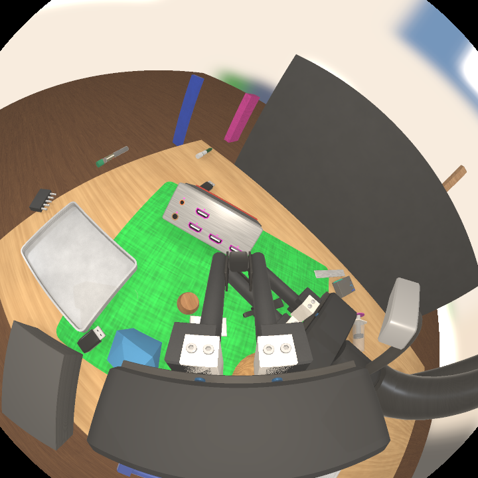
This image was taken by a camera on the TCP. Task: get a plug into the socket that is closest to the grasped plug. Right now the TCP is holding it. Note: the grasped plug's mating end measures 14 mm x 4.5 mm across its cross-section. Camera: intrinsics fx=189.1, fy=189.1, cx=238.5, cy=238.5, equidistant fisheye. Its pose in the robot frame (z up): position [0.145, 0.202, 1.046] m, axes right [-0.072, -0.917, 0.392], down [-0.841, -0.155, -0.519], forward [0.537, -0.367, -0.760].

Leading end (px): (238, 253)
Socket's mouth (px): (235, 250)
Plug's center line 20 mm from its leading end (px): (238, 260)

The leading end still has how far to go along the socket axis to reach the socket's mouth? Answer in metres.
Unclear from this far: roughly 0.0220 to 0.0440 m. A closer look would settle it.
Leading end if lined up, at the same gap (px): (235, 257)
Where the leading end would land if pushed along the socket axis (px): (238, 246)

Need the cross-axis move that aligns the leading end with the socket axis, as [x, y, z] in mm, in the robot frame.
[-2.9, 1.7, -4.1]

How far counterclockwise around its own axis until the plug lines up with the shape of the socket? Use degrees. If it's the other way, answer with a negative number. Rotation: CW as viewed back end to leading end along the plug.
-30

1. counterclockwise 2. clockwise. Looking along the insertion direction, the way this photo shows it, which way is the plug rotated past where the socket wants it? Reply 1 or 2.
1

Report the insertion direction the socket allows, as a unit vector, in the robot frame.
[0.70, -0.32, -0.63]

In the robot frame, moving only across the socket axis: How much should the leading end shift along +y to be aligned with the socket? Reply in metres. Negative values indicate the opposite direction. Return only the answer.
0.0017

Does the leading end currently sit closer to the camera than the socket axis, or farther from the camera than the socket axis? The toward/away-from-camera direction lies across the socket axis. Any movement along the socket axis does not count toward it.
Closer
